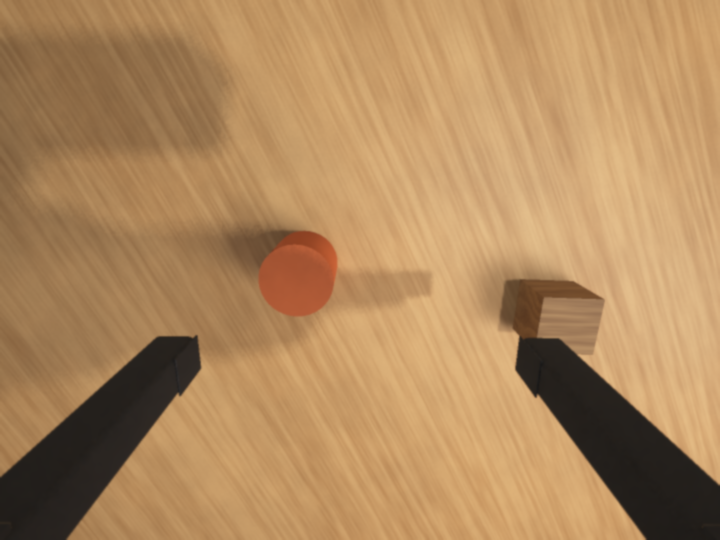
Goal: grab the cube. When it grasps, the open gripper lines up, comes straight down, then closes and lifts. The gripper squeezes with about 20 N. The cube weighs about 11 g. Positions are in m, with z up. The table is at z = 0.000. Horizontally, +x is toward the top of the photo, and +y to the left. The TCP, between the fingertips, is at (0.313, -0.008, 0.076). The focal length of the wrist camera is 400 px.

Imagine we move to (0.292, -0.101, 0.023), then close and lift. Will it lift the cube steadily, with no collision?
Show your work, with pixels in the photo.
Open fingertips: (456, 337) and (672, 338)
Their height above the table: 0.023 m
Way in: clear.
The fingers overlap it by 0.004 m from their tips.
Width at the pads: 0.026 m
Once gripped, the pads press on it head-on.
Weight: about 11 g
Center of mass: (554, 315), 0.007 m horizontally from the middle of where it's gripped
The pads can hold that.
Answer: Yes.
